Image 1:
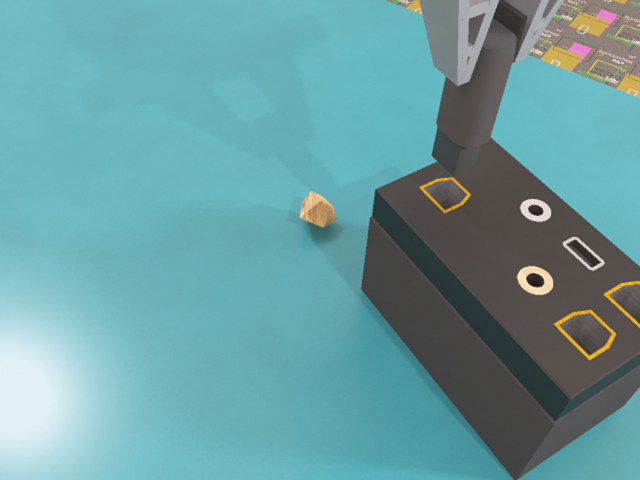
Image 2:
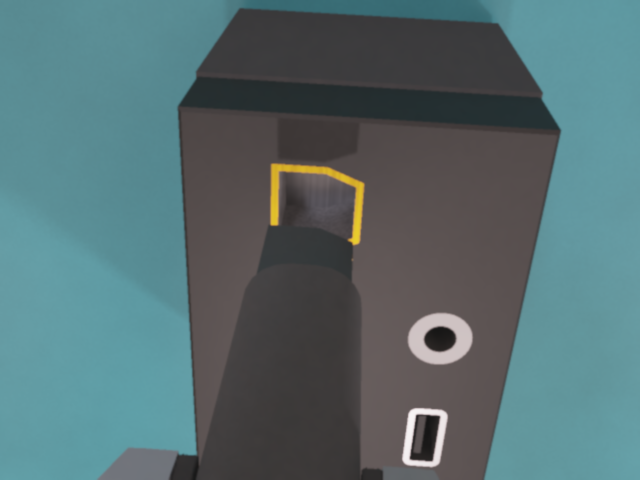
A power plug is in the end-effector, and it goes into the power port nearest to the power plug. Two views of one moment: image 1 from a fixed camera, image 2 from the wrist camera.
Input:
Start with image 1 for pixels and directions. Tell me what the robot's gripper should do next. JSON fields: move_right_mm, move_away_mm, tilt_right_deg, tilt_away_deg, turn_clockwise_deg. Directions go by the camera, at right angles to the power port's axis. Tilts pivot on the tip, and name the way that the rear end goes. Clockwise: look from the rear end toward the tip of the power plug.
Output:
{"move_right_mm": -0.1, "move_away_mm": 0.0, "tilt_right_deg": 0, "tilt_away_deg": 0, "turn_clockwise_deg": 0}
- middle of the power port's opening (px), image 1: (446, 193)
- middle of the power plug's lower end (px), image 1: (455, 160)
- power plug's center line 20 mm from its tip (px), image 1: (466, 116)
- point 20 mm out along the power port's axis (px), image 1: (456, 153)
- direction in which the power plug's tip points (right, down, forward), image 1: [-0.02, 0.63, 0.77]
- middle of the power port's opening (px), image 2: (316, 210)
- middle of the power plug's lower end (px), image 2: (309, 265)
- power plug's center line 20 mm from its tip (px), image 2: (298, 355)
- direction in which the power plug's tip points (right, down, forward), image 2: [0.05, -0.50, 0.87]
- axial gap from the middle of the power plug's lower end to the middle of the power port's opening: 16.5 mm
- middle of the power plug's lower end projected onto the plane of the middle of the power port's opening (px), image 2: (316, 211)
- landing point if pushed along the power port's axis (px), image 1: (447, 193)
